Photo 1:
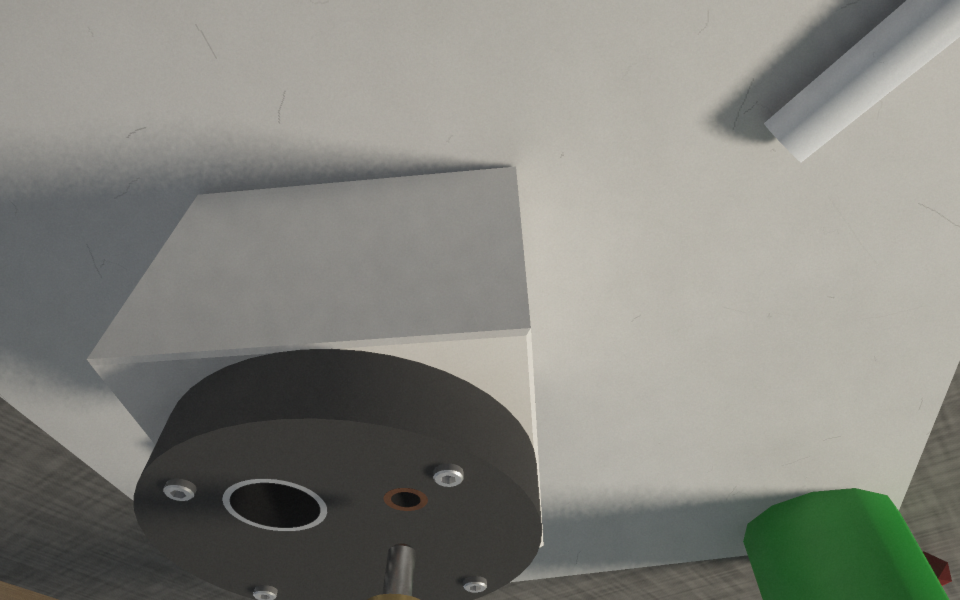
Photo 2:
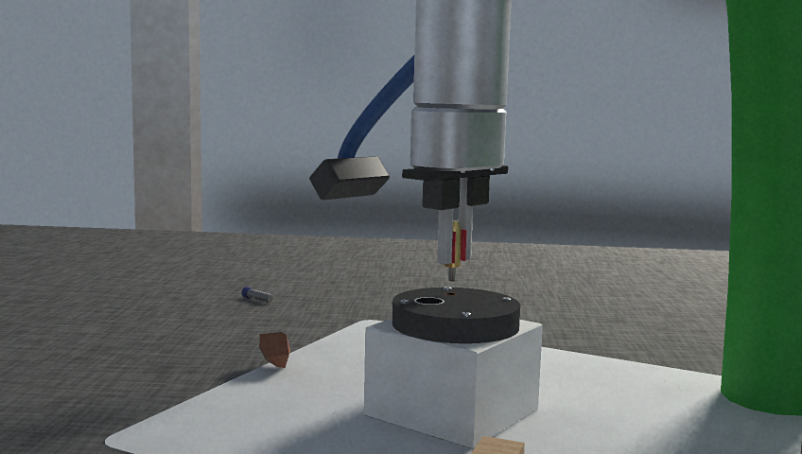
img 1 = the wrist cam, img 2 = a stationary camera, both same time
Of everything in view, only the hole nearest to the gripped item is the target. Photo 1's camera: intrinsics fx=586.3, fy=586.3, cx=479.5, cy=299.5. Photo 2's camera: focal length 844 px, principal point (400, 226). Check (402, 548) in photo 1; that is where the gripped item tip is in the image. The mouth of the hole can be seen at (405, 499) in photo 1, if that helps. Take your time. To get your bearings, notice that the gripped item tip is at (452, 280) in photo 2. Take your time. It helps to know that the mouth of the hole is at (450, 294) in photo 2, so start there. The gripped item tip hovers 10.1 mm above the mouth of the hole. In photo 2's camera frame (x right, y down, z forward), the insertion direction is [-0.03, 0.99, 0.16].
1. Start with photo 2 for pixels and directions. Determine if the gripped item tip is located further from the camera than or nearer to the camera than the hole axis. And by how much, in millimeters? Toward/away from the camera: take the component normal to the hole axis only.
nearer, 0.1 mm

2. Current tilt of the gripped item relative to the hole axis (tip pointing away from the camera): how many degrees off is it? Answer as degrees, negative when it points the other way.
0

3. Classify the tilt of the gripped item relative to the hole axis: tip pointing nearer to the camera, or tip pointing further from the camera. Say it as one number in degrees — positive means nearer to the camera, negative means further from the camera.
0
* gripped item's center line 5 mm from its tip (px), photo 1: (399, 573)
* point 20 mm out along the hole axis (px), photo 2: (451, 267)
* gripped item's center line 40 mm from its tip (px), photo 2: (453, 226)
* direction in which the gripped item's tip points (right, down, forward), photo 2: [-0.01, 0.99, 0.16]
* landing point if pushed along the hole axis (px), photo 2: (451, 294)
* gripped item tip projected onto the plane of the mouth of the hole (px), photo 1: (407, 500)
